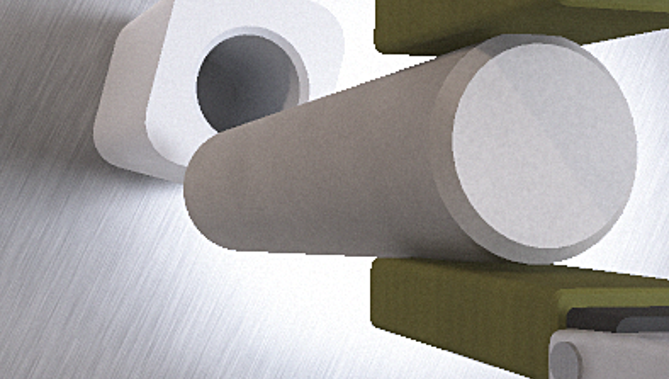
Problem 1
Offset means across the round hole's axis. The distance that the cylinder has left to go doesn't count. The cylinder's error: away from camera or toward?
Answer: Toward the camera.

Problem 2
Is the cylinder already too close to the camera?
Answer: Yes

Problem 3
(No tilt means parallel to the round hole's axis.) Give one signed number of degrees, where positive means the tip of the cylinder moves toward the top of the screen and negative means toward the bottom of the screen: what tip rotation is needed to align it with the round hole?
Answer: 3

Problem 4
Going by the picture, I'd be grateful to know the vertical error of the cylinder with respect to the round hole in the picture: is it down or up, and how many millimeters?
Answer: Down, 25.1 mm
